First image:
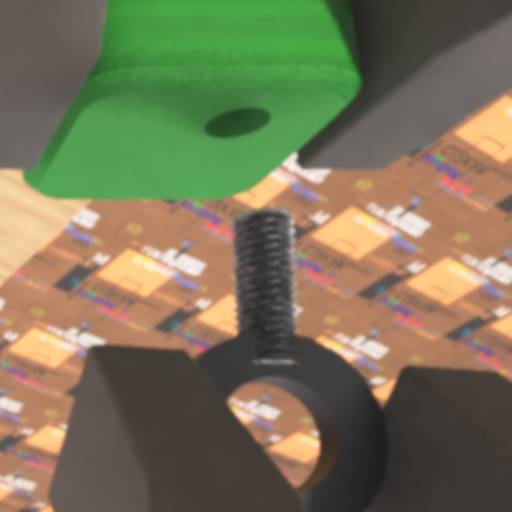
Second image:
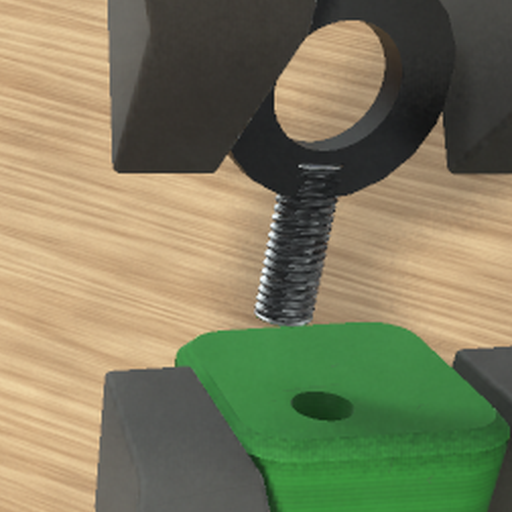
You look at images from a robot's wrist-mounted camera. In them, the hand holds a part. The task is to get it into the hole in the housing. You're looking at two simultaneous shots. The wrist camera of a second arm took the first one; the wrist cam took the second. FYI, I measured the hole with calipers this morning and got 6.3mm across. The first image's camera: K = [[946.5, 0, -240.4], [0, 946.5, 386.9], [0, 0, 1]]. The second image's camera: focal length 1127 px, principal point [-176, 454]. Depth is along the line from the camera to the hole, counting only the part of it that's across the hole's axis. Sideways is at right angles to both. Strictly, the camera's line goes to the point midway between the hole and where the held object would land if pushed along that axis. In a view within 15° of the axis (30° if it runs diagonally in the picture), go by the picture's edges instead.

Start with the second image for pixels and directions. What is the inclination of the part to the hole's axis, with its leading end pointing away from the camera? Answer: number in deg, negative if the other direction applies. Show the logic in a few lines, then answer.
If it were straight, the part would be seen about 66° from end-on
It's seen about 69° from end-on
Its back end leans 69 - 66 = 3° away from the camera, so its leading end points toward the camera
So: -3

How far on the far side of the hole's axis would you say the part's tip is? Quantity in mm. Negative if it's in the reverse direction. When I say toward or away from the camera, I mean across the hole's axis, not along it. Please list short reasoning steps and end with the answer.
The second image: leading end at [282, 316], hole at [322, 405]
The first image: leading end at [261, 216], hole at [237, 123]
Let g be the gap along the axis, d the offset away from the second image's camera, and s the offset to the right in the second image
s ≈ -5.4 mm
In the second image it looks 8.6 mm out along the axis: 0.88 g + 0.47 d + 0.01 s = 8.6
In the first image it looks 1.4 mm across the axis (right is positive): -0.79 d - 0.61 s = 1.4
Solving: g = 8.6 mm, d = 2.4 mm
So: 2.4

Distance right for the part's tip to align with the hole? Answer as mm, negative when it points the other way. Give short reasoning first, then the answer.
Leading end at [282, 316], hole at [322, 405]
Gap along the axis ≈ 8.5 mm
Pushed straight in, it lands at [270, 387]
Its miss has a component of 54.2 px left
Scale that way ≈ 10.0 px/mm
Offset = 54.2 / 10.0 = 5.4 mm
So: 5.4

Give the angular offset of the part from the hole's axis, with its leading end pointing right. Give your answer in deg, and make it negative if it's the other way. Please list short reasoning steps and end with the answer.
Leading end at [282, 316]
30 mm back along its center line: [344, 14]
If it were straight, that would be at [333, 17]
The difference has a component of 9.8 px right
At about 11.74 px/mm, that's 9.8 / 11.74 = 0.8 mm
Its back end leans asin(0.8 / 30) = 2° that way, so its leading end points left
So: -2

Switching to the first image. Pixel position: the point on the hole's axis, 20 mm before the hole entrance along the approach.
[257, 306]

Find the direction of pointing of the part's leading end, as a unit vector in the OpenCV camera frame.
[0.06, -0.98, 0.18]

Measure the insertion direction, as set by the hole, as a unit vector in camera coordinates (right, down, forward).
[0.01, -0.97, 0.23]

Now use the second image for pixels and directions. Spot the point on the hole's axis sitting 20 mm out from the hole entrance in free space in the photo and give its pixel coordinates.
[358, 225]

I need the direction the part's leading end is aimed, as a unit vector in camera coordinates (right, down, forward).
[0.01, 0.87, 0.49]

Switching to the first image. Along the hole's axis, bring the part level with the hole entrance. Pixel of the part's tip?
[253, 144]

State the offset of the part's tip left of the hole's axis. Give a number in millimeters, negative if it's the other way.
-1.3
